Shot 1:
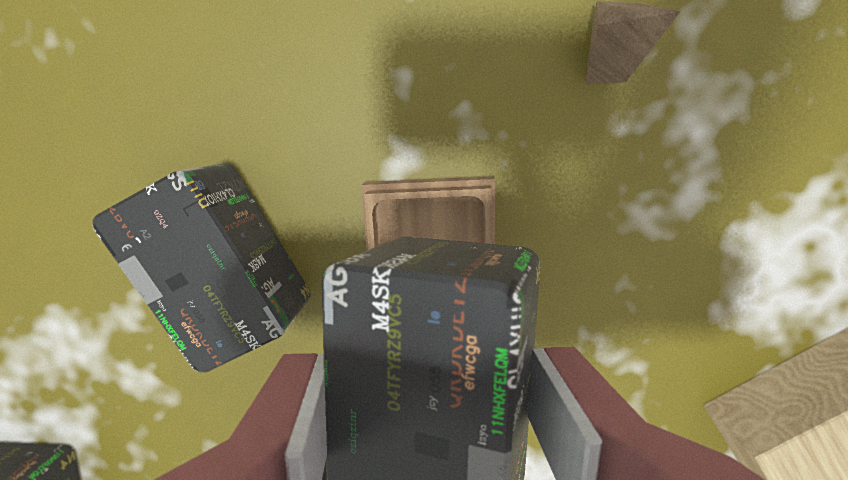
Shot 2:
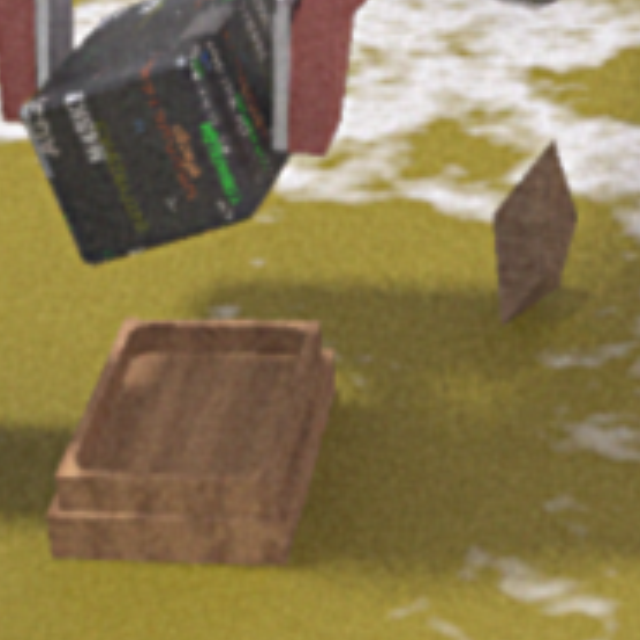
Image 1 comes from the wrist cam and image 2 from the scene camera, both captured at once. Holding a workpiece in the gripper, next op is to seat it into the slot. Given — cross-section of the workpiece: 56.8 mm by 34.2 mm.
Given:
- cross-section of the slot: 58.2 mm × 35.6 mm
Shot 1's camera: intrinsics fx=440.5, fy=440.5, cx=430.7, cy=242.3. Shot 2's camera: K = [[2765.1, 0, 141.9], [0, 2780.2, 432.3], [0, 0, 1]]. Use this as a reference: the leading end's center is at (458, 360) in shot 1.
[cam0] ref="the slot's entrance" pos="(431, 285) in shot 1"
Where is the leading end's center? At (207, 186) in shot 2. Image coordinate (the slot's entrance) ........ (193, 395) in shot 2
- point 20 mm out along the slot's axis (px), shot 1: (431, 309)
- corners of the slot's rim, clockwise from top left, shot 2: (132, 323), (308, 326), (261, 475), (68, 470)
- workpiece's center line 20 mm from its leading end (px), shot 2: (166, 85)
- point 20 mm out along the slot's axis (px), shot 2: (185, 300)
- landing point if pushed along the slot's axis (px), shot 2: (224, 402)
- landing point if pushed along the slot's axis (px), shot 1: (451, 291)
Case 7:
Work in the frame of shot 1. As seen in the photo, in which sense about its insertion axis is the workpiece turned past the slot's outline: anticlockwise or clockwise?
clockwise
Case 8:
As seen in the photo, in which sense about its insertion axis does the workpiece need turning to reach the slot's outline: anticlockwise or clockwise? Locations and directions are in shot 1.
anticlockwise
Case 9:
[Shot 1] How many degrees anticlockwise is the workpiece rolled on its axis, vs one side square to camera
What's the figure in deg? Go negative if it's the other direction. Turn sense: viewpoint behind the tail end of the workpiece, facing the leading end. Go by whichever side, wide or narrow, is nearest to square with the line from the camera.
28
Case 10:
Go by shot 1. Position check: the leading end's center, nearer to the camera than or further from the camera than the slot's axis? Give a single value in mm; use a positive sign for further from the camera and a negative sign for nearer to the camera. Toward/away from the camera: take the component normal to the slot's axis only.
2.5
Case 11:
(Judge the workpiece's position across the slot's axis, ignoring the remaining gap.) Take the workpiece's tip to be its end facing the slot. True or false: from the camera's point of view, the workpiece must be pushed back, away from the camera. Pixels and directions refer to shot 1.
False
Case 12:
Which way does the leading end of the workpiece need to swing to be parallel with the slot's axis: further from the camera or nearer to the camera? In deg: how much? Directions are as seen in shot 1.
5° nearer
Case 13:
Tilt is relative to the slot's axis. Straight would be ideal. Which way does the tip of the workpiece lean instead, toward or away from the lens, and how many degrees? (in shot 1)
Away from the lens, 5°
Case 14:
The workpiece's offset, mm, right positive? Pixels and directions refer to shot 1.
6.4 mm
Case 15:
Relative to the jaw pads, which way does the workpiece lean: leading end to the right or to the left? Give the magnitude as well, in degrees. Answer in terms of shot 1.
24° right
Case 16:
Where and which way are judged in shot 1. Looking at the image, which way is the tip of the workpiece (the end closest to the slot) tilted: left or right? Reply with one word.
right
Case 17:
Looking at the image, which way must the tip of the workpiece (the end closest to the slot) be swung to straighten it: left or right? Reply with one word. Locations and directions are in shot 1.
left
